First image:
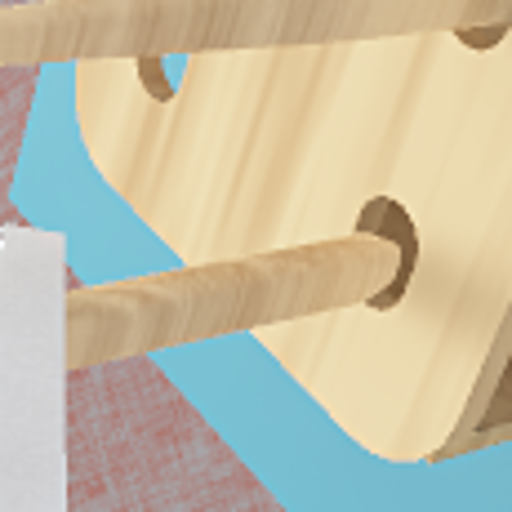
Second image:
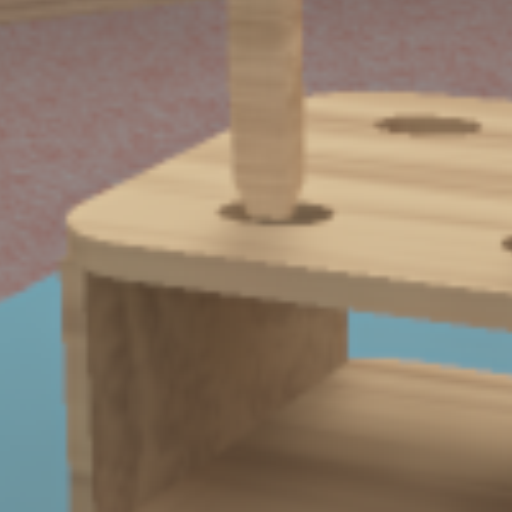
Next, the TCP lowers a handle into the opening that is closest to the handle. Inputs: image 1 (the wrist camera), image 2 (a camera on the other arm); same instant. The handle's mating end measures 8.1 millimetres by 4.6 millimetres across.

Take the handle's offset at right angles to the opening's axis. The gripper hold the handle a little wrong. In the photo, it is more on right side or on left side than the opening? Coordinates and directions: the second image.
Left side
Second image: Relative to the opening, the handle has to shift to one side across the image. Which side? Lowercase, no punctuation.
right
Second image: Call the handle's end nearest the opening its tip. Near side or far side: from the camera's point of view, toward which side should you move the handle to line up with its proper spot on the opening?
Far side
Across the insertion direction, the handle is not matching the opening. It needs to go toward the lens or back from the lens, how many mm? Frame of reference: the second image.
Back from the lens, 1.3 mm.
